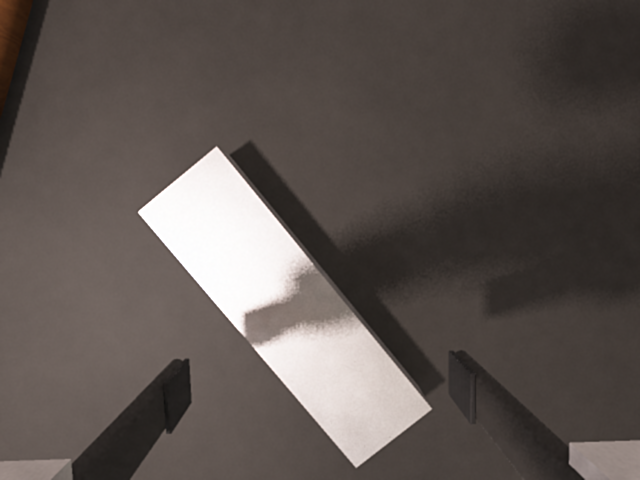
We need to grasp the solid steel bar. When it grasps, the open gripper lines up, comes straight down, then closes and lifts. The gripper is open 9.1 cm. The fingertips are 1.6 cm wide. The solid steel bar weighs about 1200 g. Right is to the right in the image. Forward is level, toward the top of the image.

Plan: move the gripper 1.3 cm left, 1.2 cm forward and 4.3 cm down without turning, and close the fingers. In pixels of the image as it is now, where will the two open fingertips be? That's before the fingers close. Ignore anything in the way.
[194, 312] and [388, 307]

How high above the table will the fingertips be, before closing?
1.5 cm

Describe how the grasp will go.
It slips out of the fingers as they lift.

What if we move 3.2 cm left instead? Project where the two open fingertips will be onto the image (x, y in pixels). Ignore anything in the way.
[99, 380] and [357, 372]

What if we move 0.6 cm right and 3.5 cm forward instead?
[204, 281] and [467, 274]
